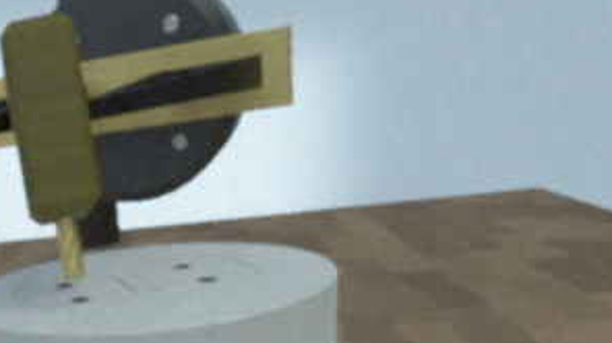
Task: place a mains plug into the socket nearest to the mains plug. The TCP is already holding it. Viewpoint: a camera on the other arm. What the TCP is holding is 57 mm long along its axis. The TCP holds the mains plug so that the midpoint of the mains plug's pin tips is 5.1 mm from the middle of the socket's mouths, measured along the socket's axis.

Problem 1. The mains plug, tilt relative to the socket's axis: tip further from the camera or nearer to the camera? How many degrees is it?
12 degrees nearer

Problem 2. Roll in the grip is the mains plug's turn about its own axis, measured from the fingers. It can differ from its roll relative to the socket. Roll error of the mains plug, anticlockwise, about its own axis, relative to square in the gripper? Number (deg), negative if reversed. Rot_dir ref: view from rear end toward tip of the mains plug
+19

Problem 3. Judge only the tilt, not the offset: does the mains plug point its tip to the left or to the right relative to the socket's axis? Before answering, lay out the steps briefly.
Tip at (74, 278)
50 mm back along its center line: (39, 70)
If it were straight, that would be at (53, 62)
The difference has a component of 15.2 px to the left
At about 4.29 px/mm, that's 15.2 / 4.29 = 3.5 mm
Its rear end leans asin(3.5 / 50) = 4° that way, so its tip points to the right
=> right

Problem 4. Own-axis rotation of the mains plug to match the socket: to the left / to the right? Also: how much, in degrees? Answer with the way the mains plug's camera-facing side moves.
8 degrees right

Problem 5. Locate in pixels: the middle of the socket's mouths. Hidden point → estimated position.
(71, 292)

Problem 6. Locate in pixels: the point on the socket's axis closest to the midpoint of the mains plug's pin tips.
(69, 273)

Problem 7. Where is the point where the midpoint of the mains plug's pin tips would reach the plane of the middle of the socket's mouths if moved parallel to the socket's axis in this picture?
(76, 298)
